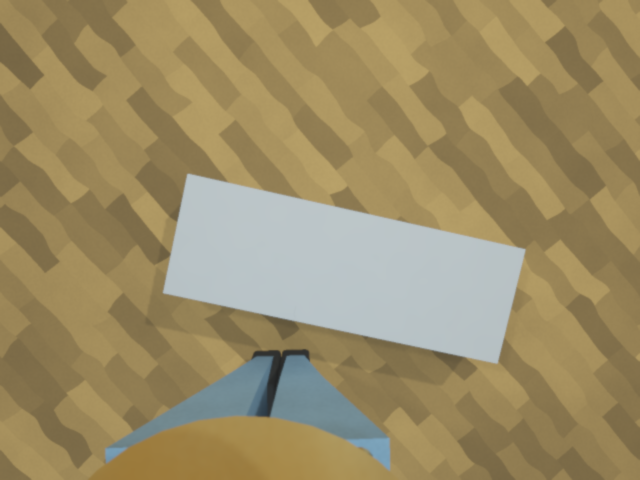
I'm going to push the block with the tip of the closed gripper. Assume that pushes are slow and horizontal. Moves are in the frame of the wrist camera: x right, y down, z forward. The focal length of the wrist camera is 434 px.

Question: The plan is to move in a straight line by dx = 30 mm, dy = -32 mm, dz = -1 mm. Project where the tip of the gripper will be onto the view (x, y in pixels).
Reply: (364, 283)

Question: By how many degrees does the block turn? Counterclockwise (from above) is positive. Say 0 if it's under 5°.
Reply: 14

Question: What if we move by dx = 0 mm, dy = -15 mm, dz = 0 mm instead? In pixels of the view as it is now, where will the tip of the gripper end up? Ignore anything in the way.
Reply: (281, 331)
